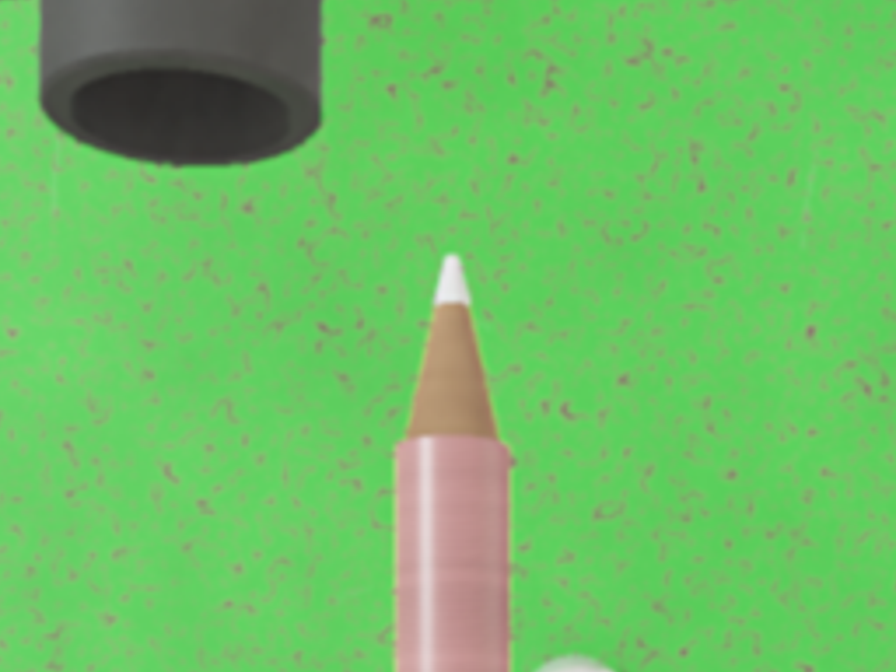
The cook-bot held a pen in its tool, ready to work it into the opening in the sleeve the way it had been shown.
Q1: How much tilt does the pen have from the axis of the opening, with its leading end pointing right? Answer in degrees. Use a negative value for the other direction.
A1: 0
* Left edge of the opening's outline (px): [68, 112]
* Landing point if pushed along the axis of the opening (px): [452, 120]
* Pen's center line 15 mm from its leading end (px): [452, 458]
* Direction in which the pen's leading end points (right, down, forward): [0.00, -1.00, 0.03]
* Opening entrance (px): [182, 116]
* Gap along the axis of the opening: 10.5 mm
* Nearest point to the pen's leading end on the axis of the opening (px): [181, 255]
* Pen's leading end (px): [452, 258]
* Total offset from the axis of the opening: 20.1 mm
